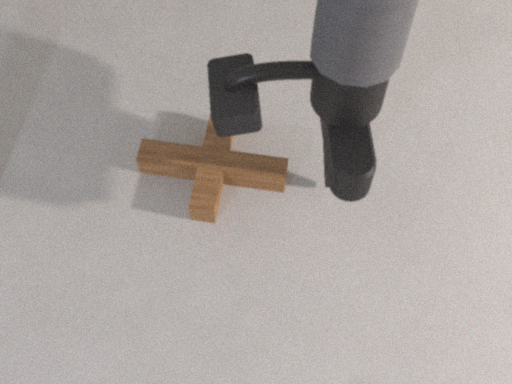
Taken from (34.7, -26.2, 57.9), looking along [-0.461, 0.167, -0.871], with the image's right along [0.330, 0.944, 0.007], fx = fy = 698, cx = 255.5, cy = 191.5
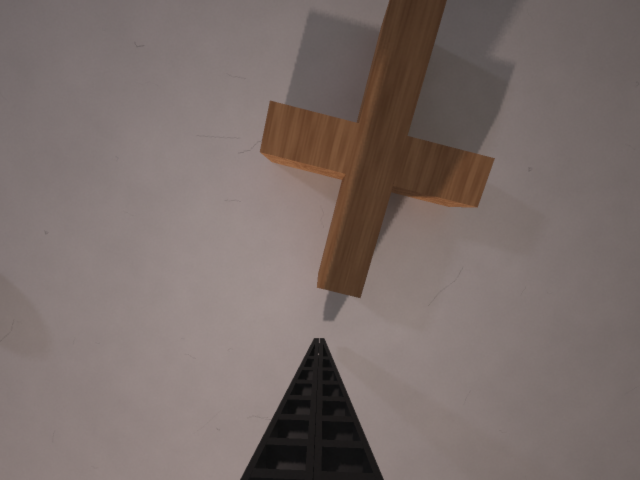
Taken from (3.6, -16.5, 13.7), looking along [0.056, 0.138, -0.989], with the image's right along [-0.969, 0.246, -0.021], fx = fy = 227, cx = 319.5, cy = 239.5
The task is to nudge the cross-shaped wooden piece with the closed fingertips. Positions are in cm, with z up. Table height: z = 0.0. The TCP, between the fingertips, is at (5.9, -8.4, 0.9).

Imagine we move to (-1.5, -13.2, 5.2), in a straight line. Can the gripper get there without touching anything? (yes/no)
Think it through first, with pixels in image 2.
Path of the gripper's tip: (319, 344) to (475, 259)
Height above the table: 0.9 cm to 5.2 cm
Nothing is in the way.
Answer: yes
